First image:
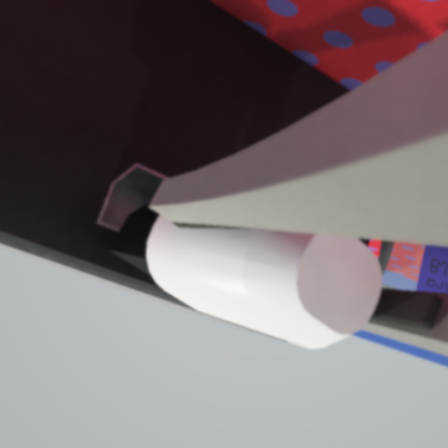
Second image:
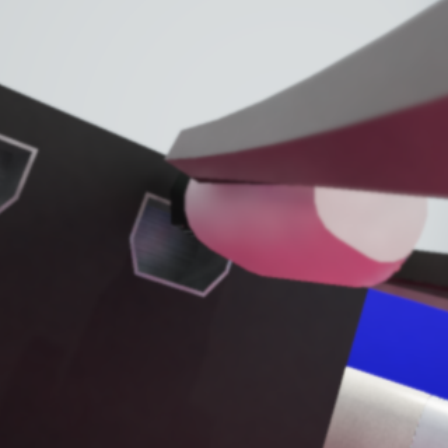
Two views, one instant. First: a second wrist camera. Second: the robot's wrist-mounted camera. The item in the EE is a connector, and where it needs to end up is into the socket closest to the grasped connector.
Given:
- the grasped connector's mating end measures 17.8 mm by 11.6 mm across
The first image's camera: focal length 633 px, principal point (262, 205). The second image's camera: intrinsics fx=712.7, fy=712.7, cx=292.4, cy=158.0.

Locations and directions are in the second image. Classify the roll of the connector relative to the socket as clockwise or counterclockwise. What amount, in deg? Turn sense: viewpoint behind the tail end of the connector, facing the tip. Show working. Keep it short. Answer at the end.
Across its tip, its midline runs from (202, 242) to (234, 180)
Matched to the socket, that would run from (207, 244) to (229, 178)
So it's rolled about 10° clockwise
So: 10° clockwise

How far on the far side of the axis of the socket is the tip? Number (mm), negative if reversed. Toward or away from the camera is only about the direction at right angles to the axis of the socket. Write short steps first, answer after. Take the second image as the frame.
The second image: tip at (218, 211), socket at (183, 248)
The first image: tip at (163, 245), socket at (155, 208)
Let g be the gap along the axis, d the offset away from the second image's camera, and s the offset downward in the second image
s ≈ -7.0 mm
In the second image it looks 4.3 mm out along the axis: 0.42 g + 0.91 d + 0.06 s = 4.3
In the first image it looks 1.2 mm out along the axis: 0.4 g - 0.9 d + 0.2 s = 1.2
Solving: g = 8.9 mm, d = 1.1 mm
So: 1.1

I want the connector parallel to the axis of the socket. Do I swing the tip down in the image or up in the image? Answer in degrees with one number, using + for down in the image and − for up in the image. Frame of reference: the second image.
-3

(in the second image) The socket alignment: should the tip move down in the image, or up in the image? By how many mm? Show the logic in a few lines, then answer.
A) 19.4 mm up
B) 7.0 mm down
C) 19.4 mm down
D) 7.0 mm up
Tip at (218, 211), socket at (183, 248)
Gap along the axis ≈ 8.9 mm
Pushed straight in, it lands at (195, 209)
Its miss has a component of 40.5 px up in the image
Scale that way ≈ 5.8 px/mm
Offset = 40.5 / 5.8 = 7.0 mm
So: B

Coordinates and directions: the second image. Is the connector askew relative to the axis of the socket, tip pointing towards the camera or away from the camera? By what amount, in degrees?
6° away

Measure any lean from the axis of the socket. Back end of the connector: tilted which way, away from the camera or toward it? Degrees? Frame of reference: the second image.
Toward the camera, 6°
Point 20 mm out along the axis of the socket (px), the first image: (203, 206)
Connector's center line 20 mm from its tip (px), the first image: (226, 258)
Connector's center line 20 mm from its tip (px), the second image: (272, 207)
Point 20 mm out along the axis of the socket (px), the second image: (238, 259)
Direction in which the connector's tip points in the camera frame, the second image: [-0.47, 0.09, 0.88]
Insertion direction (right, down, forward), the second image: [-0.54, 0.02, 0.84]
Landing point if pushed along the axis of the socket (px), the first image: (144, 243)

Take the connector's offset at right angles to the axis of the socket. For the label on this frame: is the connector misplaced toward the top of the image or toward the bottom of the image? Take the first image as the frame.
Bottom
